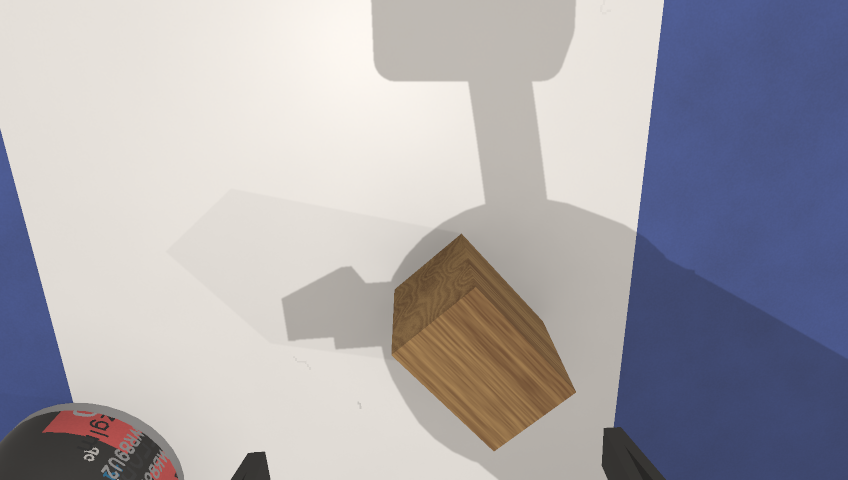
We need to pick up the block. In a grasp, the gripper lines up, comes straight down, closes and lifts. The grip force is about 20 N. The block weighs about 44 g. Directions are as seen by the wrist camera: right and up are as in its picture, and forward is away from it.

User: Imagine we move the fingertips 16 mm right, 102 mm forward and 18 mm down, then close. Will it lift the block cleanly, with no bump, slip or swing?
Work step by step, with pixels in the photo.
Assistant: Open fingertips: (387, 407) and (558, 395)
Their height above the table: 21 mm
Way in: clear.
The fingers overlap it by 26 mm from their tips.
They meet a corner or a slope.
That's too steep for friction to hold.
Answer: No.

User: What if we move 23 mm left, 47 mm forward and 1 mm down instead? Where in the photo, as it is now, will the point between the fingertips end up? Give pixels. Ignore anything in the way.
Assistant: (346, 396)

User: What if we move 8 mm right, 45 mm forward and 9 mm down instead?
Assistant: (461, 426)

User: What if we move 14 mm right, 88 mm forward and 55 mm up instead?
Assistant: (472, 195)

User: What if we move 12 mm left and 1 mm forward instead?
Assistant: (373, 457)

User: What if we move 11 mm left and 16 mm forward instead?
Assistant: (384, 429)
